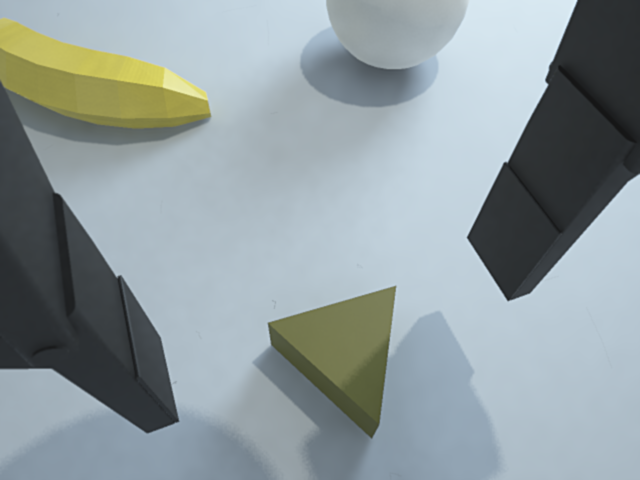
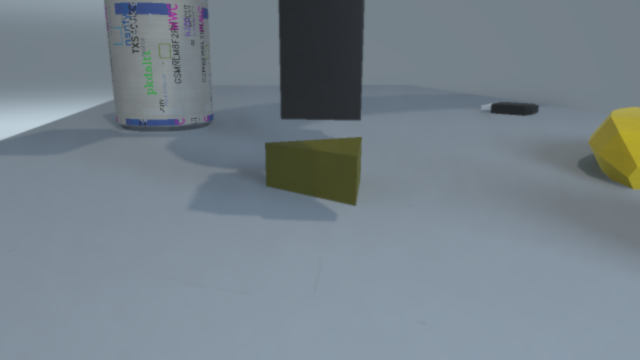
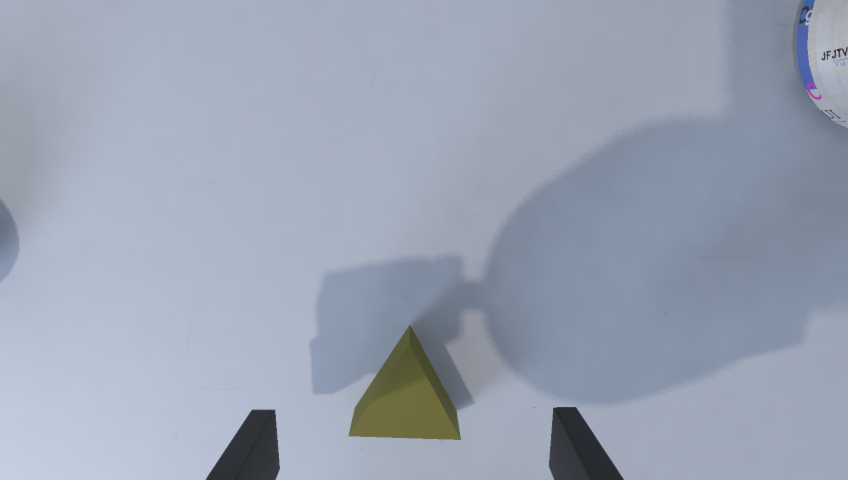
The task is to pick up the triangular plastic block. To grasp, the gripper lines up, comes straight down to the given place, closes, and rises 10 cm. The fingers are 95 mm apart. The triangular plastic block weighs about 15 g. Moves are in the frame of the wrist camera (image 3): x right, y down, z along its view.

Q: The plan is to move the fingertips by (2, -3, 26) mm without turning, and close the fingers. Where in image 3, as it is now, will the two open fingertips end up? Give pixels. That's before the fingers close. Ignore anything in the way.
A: (302, 403) and (536, 401)

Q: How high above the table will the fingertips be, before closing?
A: 10 mm

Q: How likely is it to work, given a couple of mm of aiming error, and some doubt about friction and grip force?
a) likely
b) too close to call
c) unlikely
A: a
